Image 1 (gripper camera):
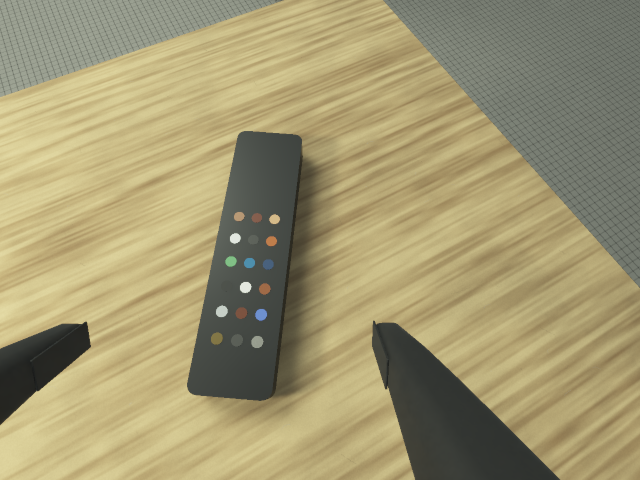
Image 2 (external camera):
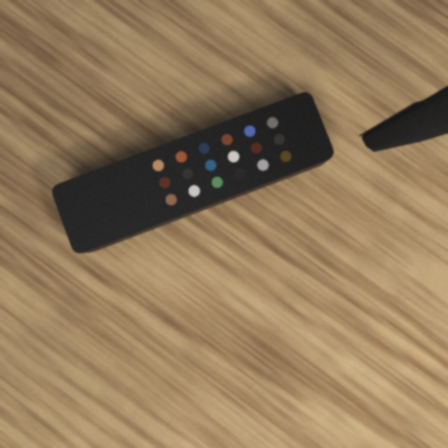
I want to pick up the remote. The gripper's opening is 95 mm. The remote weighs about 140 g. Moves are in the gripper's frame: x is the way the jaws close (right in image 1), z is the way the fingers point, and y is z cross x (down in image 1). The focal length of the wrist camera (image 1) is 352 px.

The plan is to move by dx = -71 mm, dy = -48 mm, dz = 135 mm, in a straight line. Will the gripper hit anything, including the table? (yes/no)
no

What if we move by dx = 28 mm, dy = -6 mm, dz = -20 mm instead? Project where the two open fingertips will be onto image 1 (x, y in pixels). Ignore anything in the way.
(143, 347) and (482, 346)

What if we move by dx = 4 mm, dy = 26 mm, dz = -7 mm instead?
(99, 416) and (385, 414)
